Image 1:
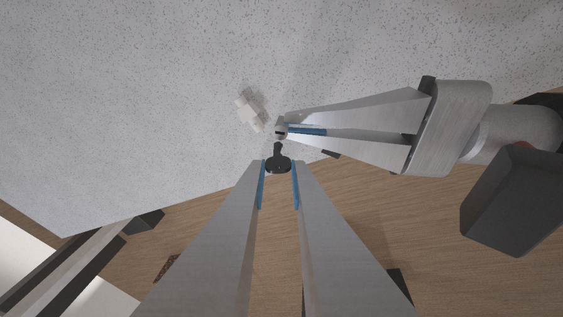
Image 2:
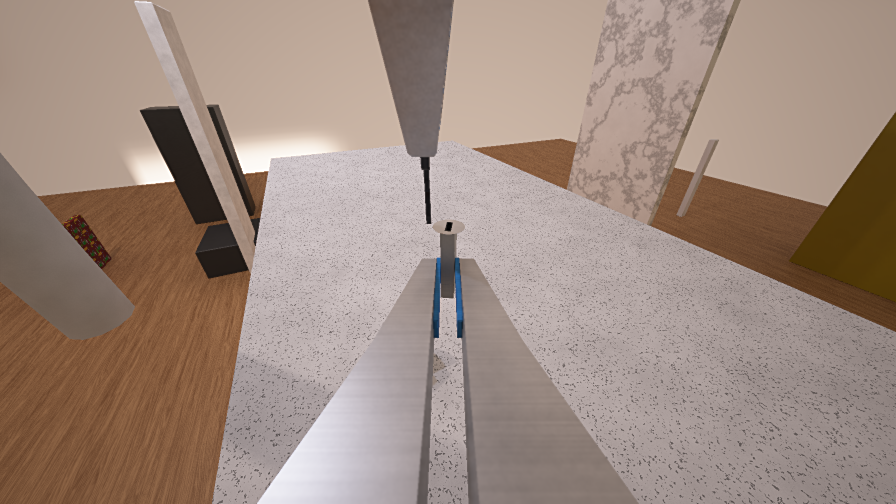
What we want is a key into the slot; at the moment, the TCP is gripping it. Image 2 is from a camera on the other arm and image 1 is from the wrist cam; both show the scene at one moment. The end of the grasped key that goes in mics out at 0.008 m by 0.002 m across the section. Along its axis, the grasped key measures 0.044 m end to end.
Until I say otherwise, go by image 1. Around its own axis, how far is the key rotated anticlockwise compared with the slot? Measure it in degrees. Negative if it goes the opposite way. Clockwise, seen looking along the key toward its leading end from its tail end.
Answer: +9

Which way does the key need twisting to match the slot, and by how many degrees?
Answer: Clockwise, 9°

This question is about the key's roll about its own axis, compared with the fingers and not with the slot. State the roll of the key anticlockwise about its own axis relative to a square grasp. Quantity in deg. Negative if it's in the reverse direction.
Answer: +4

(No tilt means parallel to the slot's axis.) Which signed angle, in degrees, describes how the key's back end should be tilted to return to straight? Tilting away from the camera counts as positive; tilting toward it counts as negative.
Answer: +2°

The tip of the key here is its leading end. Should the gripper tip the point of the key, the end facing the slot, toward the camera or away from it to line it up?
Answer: Toward the camera

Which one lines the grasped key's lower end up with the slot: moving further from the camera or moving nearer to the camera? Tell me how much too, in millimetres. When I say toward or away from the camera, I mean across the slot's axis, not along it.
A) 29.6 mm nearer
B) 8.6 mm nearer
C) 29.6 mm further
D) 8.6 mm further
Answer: B

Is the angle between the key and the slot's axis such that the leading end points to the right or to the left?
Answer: left

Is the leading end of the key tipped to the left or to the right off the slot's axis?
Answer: left
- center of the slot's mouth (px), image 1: [279, 132]
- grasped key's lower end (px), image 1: [278, 142]
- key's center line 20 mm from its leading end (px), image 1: [278, 153]
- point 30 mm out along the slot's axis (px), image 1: [274, 149]
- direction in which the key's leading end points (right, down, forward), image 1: [-0.01, -0.53, 0.85]
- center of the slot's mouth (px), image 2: [448, 226]
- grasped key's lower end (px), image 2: [428, 222]
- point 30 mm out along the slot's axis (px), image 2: [448, 155]
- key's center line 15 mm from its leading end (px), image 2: [427, 191]
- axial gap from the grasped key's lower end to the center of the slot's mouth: 1.4 mm
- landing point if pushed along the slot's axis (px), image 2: [429, 225]
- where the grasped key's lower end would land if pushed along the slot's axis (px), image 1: [278, 141]

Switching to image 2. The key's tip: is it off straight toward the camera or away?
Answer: Away, by 8°.

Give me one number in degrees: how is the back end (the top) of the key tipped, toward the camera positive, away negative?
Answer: +8°
